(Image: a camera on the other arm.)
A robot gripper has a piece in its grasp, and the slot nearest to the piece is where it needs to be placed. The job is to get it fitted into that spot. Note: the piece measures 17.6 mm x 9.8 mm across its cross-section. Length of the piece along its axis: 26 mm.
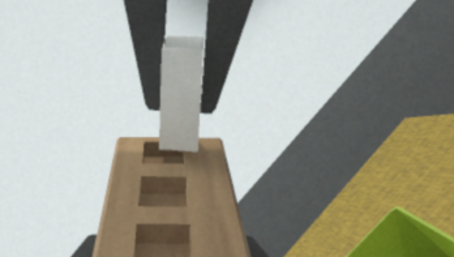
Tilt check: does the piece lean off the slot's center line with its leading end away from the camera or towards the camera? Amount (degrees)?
0°
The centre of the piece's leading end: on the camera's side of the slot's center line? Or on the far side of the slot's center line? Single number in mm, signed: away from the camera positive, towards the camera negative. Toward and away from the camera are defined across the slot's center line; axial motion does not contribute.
+1.5
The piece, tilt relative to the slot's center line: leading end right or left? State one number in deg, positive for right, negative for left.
-1
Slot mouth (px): (163, 152)
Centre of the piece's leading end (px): (179, 140)
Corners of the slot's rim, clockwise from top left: (144, 141), (183, 141), (185, 164), (142, 163)
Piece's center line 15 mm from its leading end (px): (181, 84)
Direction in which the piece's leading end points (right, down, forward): [-0.03, 0.93, 0.36]
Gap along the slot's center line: 2.7 mm
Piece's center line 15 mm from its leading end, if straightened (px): (180, 84)
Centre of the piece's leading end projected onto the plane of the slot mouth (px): (179, 150)
